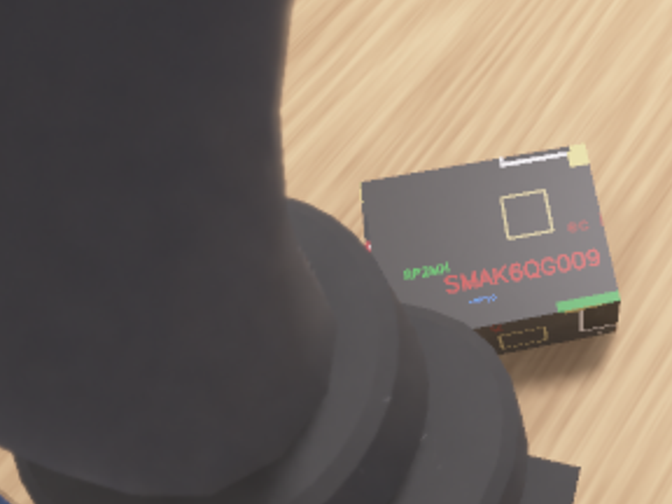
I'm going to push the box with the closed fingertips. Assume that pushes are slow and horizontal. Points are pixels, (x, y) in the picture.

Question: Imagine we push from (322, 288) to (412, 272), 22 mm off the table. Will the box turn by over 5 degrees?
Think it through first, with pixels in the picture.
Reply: In the picture, it goes mostly right.
The center of mass is at (490, 258).
The push's line passes through the center of mass.
Pushing right, through the center of mass, slides it with almost no turn.
Answer: No.
